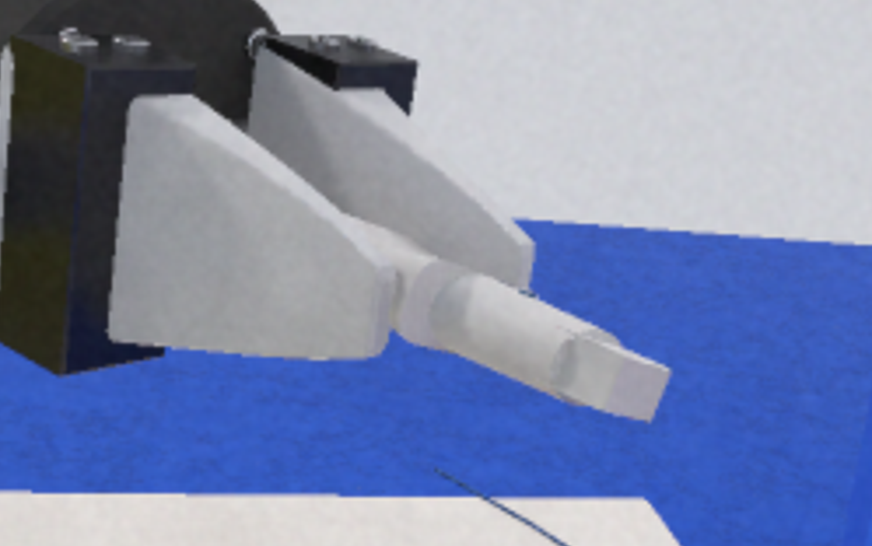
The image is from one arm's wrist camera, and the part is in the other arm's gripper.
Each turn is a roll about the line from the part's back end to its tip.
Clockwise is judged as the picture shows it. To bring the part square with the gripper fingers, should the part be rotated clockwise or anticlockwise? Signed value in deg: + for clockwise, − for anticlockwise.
-19
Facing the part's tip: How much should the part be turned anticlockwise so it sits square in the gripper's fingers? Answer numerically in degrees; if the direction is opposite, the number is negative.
19
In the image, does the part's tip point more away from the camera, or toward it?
Toward
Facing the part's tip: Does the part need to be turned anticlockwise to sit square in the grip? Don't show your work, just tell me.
Yes
